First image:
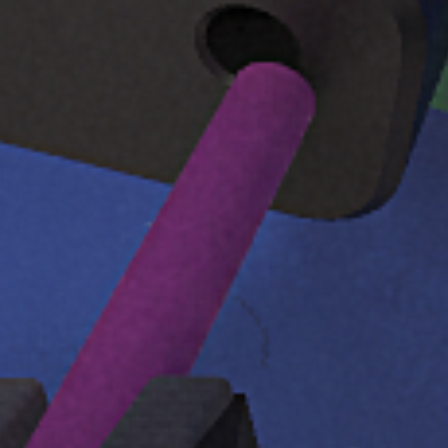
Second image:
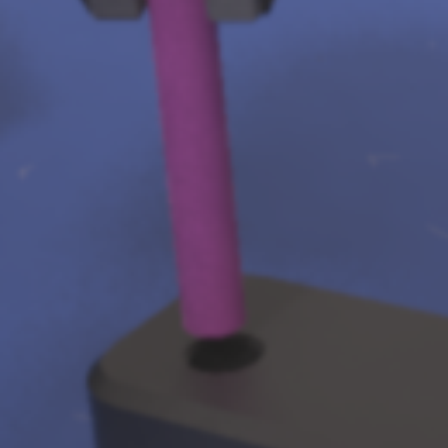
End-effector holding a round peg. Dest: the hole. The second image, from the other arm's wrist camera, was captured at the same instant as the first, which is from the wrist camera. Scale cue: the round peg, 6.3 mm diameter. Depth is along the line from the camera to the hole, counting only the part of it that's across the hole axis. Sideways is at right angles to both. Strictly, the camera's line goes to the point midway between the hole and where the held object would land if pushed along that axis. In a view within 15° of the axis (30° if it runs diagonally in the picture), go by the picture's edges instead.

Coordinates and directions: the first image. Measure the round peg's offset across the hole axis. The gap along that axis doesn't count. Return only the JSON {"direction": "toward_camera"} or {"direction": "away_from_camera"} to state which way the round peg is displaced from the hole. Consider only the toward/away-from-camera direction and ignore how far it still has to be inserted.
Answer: {"direction": "away_from_camera"}

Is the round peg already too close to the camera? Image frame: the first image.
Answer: No

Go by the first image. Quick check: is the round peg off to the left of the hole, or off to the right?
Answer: It's off to the right.

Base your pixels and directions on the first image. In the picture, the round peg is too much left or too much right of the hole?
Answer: Too much right

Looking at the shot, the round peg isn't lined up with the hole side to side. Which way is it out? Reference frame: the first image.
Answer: Right
